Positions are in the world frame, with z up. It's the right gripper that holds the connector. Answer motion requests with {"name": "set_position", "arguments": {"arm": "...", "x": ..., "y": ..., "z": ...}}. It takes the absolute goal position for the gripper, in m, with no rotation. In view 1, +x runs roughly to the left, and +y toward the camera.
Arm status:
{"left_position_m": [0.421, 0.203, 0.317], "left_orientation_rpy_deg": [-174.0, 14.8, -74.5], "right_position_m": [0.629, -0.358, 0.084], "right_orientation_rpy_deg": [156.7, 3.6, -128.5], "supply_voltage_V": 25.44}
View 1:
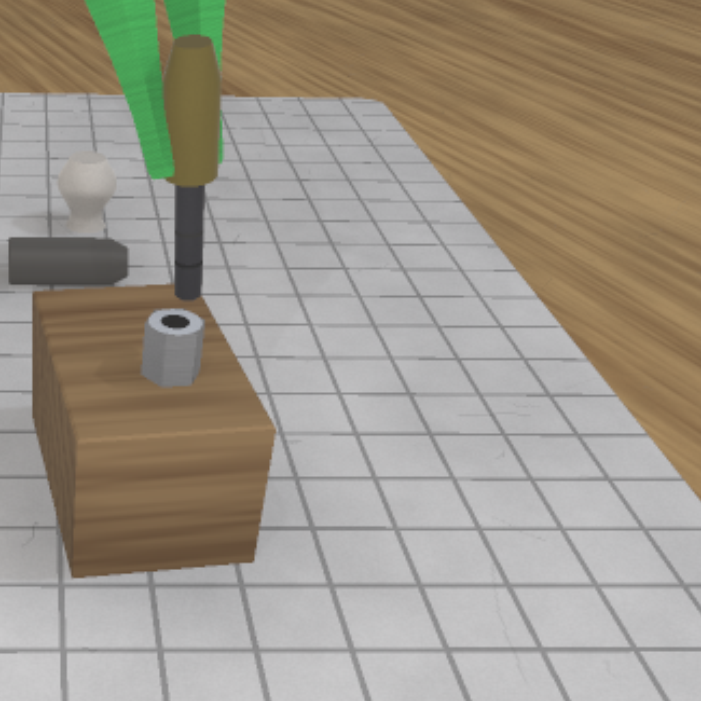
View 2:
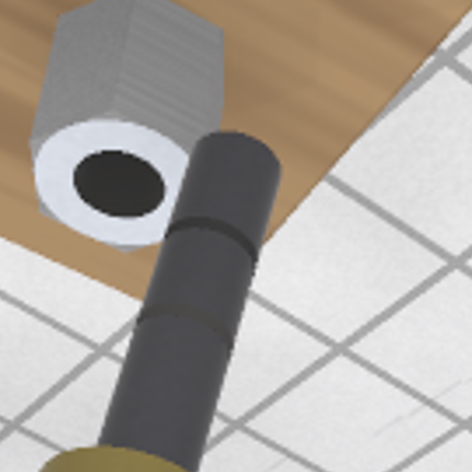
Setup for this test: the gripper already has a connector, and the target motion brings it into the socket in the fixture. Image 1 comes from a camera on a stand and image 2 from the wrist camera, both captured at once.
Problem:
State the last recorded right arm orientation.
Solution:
[156.7, 3.6, -128.5]

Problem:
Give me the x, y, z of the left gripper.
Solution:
[0.421, 0.203, 0.317]

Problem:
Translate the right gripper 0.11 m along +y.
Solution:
{"name": "set_position", "arguments": {"arm": "right", "x": 0.629, "y": -0.248, "z": 0.084}}
